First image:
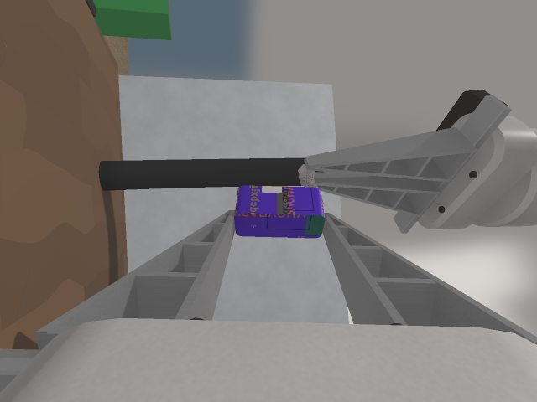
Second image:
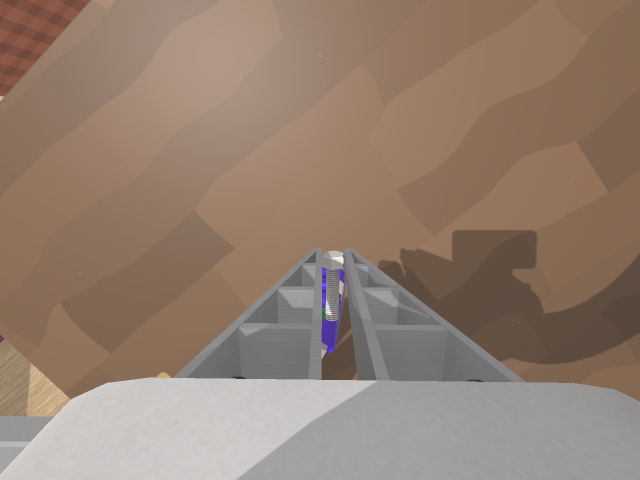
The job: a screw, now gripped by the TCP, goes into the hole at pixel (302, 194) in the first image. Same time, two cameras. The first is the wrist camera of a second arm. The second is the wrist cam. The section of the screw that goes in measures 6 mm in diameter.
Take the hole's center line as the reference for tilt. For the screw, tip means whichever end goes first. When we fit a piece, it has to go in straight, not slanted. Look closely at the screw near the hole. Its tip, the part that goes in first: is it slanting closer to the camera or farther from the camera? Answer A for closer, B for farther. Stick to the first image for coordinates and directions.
B
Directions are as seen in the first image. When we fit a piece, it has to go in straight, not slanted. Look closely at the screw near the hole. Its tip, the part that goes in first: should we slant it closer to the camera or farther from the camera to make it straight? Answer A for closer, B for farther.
A
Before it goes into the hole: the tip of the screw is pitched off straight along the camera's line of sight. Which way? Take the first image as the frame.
Away from the lens
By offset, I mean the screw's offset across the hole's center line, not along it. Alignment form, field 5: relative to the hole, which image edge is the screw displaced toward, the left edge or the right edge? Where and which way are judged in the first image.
Right edge
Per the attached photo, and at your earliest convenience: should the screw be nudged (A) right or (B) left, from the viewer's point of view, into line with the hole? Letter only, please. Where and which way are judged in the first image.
B
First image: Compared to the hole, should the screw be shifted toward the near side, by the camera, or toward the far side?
Toward the near side, 10.1 mm.
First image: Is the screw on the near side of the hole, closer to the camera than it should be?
No
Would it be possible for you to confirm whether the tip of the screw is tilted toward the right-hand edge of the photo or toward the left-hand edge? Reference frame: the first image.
It is tilted toward the right-hand edge.
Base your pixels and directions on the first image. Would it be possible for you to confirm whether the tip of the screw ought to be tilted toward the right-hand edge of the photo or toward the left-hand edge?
It ought to be tilted toward the left-hand edge.
